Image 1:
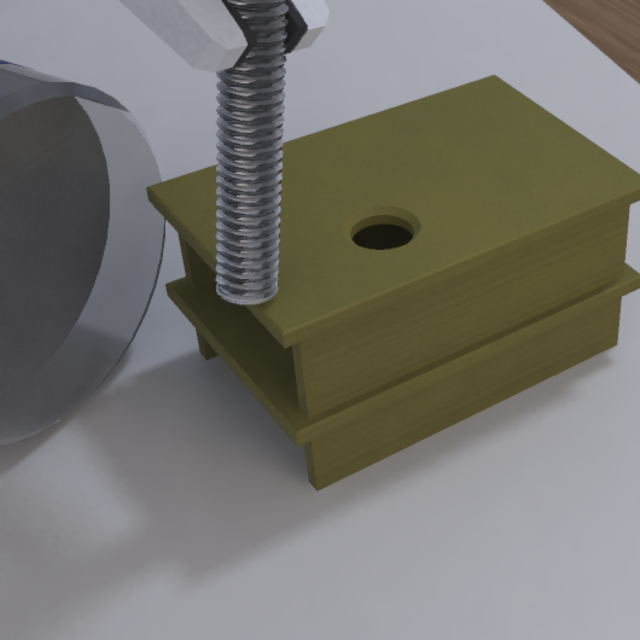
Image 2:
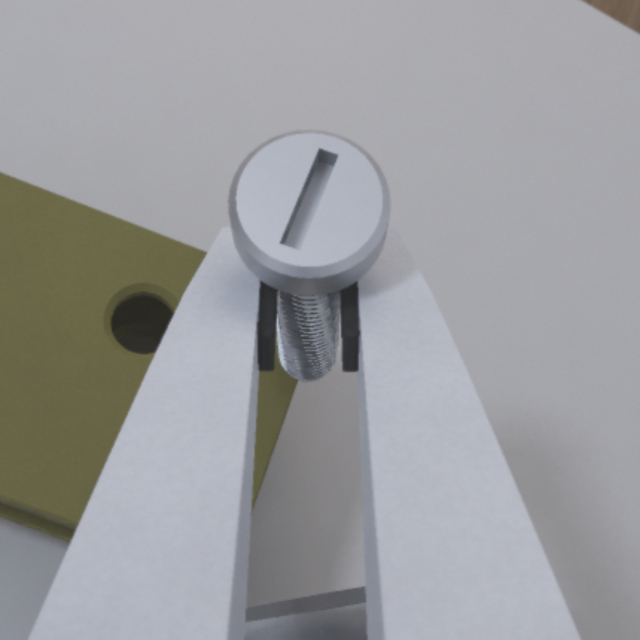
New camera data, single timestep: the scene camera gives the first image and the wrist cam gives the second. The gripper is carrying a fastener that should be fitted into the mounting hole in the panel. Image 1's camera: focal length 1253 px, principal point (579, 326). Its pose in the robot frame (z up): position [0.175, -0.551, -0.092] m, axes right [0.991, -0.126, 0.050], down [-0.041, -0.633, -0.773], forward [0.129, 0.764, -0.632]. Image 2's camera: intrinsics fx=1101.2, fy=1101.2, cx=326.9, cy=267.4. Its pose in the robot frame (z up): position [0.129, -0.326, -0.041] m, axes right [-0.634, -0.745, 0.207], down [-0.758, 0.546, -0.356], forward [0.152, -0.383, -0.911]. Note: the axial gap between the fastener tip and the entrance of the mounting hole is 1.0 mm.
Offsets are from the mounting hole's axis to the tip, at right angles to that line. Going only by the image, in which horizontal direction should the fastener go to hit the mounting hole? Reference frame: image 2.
Leftward
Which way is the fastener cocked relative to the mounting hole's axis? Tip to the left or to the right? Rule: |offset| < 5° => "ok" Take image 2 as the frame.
right
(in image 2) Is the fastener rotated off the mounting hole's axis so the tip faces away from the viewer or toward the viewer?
away
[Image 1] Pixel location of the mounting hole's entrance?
(382, 227)
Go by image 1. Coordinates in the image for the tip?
(246, 291)
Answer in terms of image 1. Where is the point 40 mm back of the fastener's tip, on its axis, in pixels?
(251, 50)
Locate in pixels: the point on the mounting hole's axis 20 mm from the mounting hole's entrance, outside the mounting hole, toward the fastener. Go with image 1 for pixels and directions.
(375, 126)
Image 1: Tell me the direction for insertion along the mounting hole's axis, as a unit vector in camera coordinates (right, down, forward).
[-0.05, 0.77, 0.63]
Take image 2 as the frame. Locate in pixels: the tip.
(308, 355)
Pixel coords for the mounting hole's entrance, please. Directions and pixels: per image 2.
(144, 320)
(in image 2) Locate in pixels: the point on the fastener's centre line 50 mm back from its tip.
(309, 242)
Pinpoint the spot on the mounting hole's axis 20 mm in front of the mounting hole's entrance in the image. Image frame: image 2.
(151, 279)
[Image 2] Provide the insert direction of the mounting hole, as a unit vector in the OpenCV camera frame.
[-0.21, 0.36, 0.91]
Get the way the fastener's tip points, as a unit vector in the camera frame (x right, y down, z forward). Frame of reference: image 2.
[-0.02, 0.36, 0.93]
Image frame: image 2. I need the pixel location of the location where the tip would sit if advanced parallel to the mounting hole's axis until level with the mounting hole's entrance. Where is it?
(307, 356)
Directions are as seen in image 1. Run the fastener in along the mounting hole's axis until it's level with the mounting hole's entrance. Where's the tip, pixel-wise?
(247, 296)
